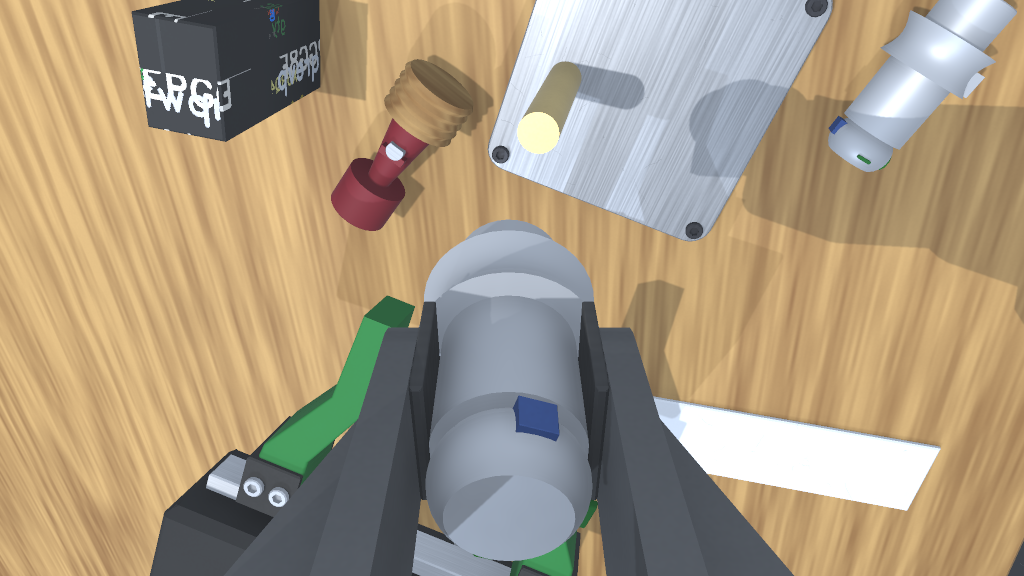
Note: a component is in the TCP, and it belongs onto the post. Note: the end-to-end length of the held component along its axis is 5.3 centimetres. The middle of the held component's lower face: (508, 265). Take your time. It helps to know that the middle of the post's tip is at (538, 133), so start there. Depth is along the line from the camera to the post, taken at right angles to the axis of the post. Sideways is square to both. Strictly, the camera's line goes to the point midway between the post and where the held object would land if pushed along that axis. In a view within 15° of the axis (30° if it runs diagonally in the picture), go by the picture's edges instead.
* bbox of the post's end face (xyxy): [517, 112, 559, 153]
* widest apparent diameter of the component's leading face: 104 px
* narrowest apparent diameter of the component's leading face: 88 px
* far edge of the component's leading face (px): (490, 305)
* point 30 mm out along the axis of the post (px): (518, 173)
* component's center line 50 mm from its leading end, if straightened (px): (428, 470)
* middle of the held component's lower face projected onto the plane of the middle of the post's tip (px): (556, 145)

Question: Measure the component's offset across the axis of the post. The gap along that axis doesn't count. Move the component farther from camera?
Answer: No

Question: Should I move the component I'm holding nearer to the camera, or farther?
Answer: I should move it nearer.
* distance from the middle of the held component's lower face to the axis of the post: 5.5 mm
